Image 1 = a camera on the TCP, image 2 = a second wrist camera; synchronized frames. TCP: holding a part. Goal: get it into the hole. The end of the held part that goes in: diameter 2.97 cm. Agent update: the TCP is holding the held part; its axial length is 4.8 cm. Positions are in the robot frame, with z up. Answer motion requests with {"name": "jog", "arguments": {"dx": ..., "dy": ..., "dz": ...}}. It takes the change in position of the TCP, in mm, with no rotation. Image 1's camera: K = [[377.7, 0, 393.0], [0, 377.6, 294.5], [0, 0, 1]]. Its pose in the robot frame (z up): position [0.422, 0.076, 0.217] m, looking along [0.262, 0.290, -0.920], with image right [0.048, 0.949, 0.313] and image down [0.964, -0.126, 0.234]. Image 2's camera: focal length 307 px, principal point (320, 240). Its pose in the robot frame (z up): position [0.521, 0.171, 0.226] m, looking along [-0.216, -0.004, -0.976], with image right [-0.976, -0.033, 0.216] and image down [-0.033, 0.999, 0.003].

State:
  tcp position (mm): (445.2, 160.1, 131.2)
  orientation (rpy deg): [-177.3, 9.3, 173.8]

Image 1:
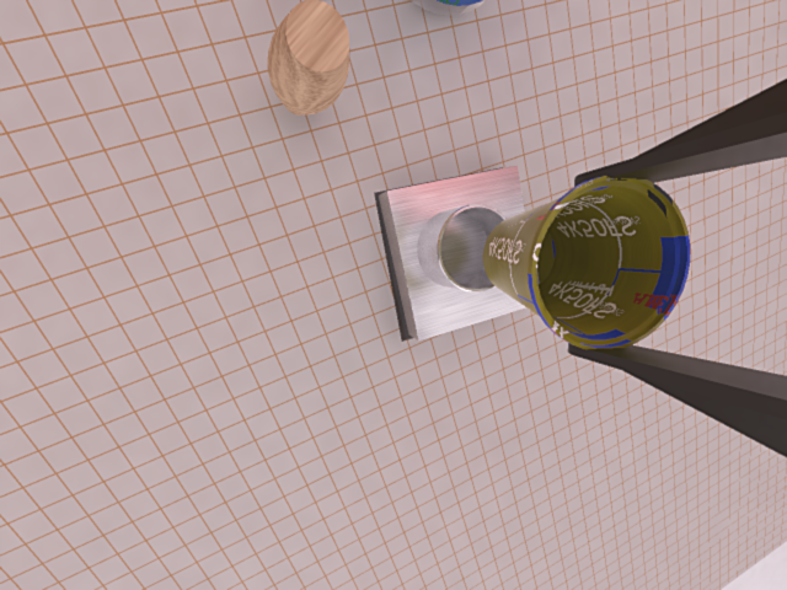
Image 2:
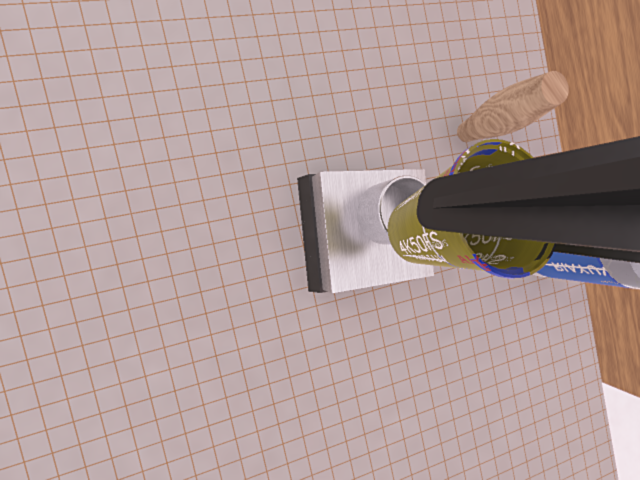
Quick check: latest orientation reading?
[-177.3, 9.3, 173.8]

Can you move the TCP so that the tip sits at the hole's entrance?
{"name": "jog", "arguments": {"dx": -2.3, "dy": -11.3, "dz": -11.2}}
